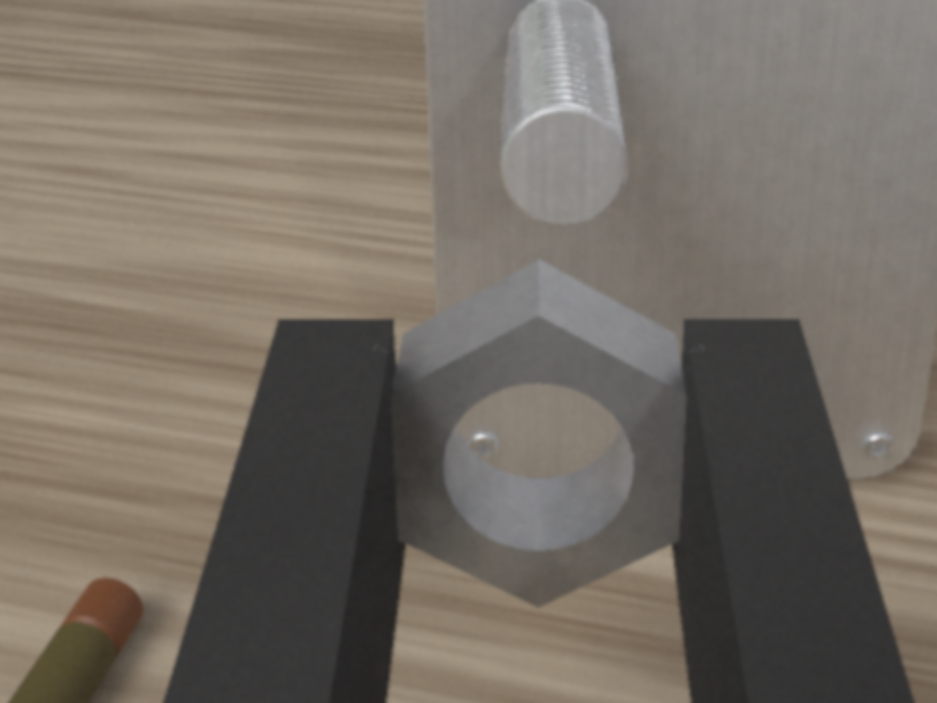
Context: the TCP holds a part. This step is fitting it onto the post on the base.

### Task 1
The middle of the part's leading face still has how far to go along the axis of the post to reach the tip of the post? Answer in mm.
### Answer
36.1 mm

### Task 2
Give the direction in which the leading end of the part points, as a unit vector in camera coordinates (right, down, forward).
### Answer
[0.01, -0.48, 0.88]

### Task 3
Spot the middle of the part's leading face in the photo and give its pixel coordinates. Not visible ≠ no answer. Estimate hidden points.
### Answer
(539, 402)

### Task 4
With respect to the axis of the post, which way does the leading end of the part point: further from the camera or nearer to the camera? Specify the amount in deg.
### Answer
3° further

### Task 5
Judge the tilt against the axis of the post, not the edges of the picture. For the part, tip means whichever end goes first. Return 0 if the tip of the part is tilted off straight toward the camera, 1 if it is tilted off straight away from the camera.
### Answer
1

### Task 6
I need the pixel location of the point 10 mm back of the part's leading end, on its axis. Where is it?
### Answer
(538, 468)

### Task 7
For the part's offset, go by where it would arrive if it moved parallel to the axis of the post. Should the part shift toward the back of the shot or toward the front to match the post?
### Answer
Toward the front

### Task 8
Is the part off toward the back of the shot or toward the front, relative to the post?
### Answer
Toward the back

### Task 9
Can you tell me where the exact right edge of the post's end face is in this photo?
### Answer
(626, 167)

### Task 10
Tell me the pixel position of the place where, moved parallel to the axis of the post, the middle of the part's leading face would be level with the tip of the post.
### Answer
(540, 212)

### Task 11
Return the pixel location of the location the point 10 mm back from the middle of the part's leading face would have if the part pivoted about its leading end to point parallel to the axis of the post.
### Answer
(538, 475)

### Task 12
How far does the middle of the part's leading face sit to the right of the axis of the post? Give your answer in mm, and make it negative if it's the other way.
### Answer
-2.2

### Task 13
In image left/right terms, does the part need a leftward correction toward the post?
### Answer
No

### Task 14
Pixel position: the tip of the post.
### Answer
(564, 168)
